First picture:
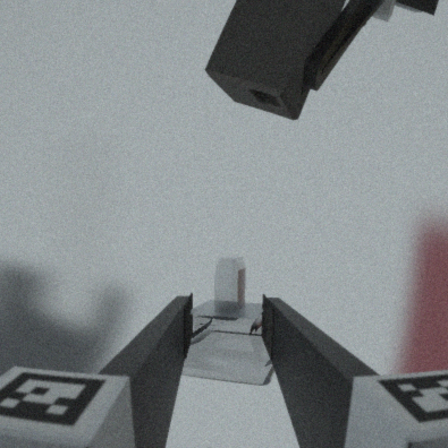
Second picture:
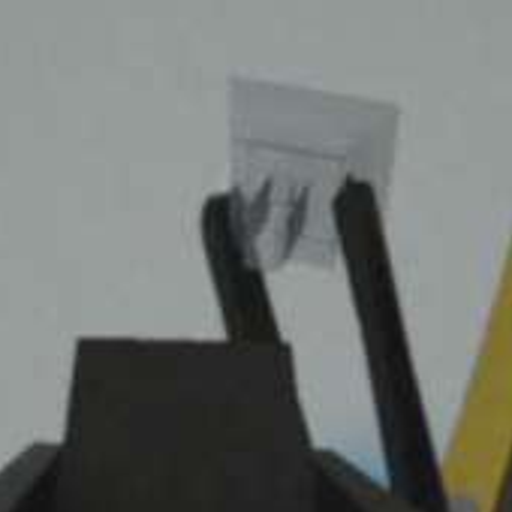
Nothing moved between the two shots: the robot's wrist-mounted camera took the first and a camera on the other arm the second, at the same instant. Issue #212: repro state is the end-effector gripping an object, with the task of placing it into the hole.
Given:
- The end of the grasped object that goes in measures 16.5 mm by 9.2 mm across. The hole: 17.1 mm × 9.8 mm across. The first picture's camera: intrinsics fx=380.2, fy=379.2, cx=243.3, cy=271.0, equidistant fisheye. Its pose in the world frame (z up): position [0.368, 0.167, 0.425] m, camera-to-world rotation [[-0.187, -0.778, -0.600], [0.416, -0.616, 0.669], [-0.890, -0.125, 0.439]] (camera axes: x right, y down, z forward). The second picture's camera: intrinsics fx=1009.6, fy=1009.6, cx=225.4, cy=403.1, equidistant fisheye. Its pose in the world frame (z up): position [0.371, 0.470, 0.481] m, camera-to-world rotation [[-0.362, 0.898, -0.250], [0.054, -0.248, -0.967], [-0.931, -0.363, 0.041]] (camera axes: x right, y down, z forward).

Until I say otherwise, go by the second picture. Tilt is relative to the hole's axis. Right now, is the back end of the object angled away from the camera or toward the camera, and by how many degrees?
Away from the camera, 3 degrees
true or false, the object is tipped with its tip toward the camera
true
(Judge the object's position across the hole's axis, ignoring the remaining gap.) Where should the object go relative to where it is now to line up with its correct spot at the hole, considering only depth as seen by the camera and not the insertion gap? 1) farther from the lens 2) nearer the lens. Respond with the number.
2
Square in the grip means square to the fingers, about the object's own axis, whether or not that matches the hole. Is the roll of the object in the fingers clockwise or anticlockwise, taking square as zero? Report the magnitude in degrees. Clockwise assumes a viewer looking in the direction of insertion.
17° anticlockwise
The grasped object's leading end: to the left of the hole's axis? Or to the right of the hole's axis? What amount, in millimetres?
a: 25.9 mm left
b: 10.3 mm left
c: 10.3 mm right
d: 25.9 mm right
c
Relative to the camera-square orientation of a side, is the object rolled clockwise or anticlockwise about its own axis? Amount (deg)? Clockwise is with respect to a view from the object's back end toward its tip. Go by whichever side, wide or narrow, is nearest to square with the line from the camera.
24° clockwise
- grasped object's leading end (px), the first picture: (231, 257)
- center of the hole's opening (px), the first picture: (265, 99)
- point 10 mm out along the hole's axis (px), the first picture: (256, 121)
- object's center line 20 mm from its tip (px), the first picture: (230, 307)
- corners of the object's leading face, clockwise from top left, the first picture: (218, 258), (227, 256), (243, 256), (235, 258)
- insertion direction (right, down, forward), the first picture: [0.36, -0.91, -0.21]
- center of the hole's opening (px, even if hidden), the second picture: (219, 447)
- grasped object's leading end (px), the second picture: (259, 246)
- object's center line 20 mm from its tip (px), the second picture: (284, 206)
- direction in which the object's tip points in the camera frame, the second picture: [-0.32, 0.59, -0.74]
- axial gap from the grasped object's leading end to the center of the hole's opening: 63.8 mm
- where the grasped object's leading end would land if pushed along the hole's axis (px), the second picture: (281, 448)
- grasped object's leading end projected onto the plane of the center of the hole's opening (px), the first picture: (290, 107)
